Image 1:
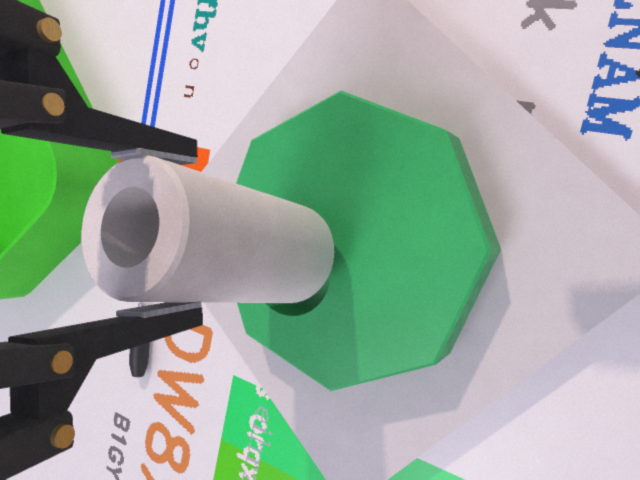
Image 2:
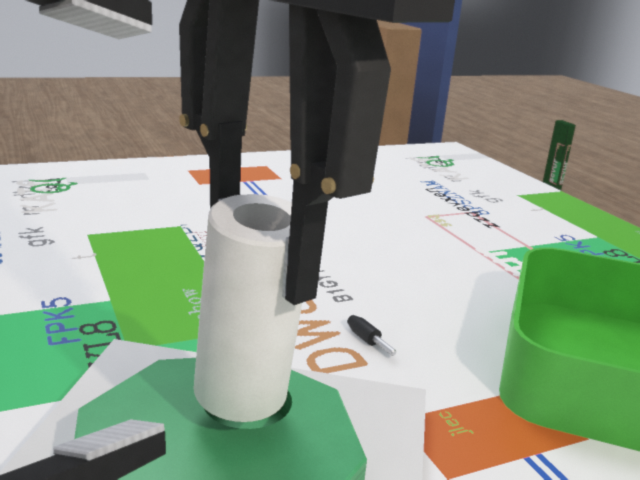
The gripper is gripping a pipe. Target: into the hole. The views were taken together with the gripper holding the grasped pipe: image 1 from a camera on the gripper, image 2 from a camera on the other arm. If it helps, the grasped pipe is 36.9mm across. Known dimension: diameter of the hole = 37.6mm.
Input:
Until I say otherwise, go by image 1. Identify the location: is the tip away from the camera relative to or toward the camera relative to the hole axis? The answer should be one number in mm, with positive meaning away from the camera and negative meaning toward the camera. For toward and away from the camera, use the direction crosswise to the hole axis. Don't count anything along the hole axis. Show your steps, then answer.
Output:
Image 1: tip at [290, 253], hole at [289, 269]
Image 2: tip at [240, 388], hole at [247, 399]
Let g be the gap along the axis, d the offset away from image 1's camera, and s the offset downward in image 1
s ≈ -6.3 mm
In image 1 it looks -0.9 mm out along the axis: 0.53 g + 0.85 d + 0.02 s = -0.9
In image 2 it looks 4.4 mm out along the axis: 0.81 g + 0.38 d + 0.45 s = 4.4
Solving: g = 13.2 mm, d = -9.2 mm
=> -9.2

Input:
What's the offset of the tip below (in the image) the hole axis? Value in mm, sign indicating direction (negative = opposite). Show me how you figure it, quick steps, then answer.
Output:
Tip at [290, 253], hole at [289, 269]
Gap along the axis ≈ 13.3 mm
Pushed straight in, it lands at [307, 252]
Its miss has a component of 15.6 px up in the image
Scale that way ≈ 2.5 px/mm
Offset = 15.6 / 2.5 = 6.2 mm
=> -6.2

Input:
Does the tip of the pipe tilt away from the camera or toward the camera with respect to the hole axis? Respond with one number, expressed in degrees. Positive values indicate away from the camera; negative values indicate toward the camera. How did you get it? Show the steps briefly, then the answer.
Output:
Tip at [290, 253]
50 mm back along its center line: [201, 238]
If it were straight, that would be at [200, 260]
The difference has a component of 2.3 px toward the camera
At about 2.65 px/mm, that's 2.3 / 2.65 = 0.9 mm
Its back end leans asin(0.9 / 50) = 1° that way, so its tip points away from the camera
=> 1

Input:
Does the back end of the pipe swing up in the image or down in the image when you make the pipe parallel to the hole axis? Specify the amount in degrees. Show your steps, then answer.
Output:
Tip at [290, 253]
50 mm back along its center line: [201, 238]
If it were straight, that would be at [200, 260]
The difference has a component of 21.3 px up in the image
At about 3.42 px/mm, that's 21.3 / 3.42 = 6.2 mm
Its back end leans asin(6.2 / 50) = 7° that way, so its tip points down in the image
=> Down, 7 degrees
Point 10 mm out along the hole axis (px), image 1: [276, 271]
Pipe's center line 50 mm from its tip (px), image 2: [254, 282]
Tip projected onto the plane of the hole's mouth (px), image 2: [239, 415]

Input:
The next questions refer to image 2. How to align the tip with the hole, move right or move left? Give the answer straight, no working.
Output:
Right
